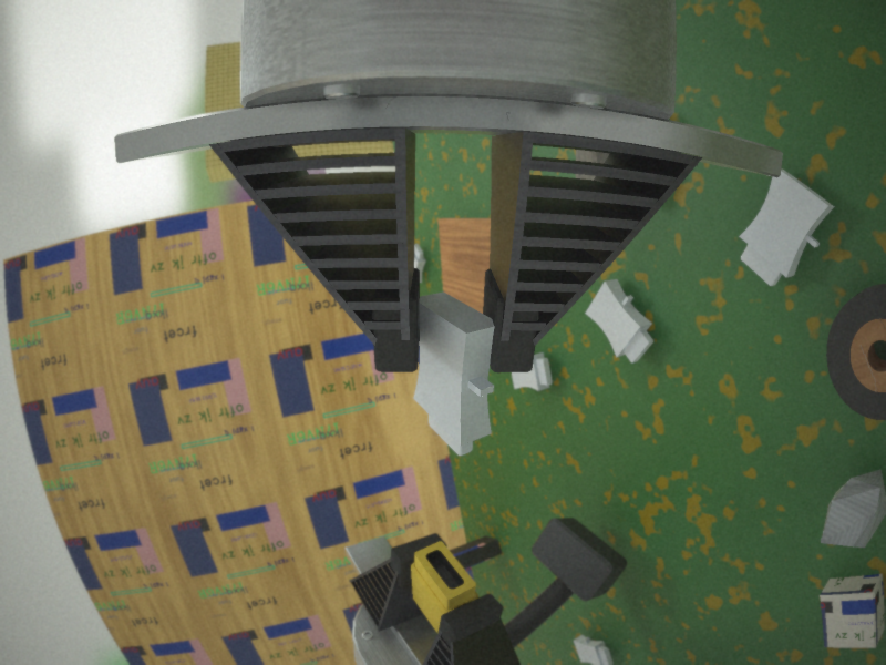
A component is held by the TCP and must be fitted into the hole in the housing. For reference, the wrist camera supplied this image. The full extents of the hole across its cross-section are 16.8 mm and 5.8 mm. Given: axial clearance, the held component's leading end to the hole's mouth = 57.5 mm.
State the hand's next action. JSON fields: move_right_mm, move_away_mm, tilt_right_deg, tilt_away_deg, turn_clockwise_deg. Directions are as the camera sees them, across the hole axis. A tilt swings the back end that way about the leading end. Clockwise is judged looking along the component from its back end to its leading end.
{"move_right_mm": -0.1, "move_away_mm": -0.2, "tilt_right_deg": 0, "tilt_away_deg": 0, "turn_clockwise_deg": 0}

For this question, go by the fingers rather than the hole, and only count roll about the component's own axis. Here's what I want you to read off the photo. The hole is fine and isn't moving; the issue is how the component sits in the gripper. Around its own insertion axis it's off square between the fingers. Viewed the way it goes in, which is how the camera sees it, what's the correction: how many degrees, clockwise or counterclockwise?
31 degrees clockwise

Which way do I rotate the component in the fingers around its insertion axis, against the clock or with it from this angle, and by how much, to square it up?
With the clock, 31°
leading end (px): (449, 437)
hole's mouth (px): (444, 568)
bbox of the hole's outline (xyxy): [423, 548, 466, 590]
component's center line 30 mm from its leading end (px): (453, 322)
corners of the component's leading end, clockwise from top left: (428, 424), (440, 420), (472, 451), (459, 456)
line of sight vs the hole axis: 33°
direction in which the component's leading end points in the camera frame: [-0.02, 0.91, 0.42]
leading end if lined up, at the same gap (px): (449, 437)
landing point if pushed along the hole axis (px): (444, 568)
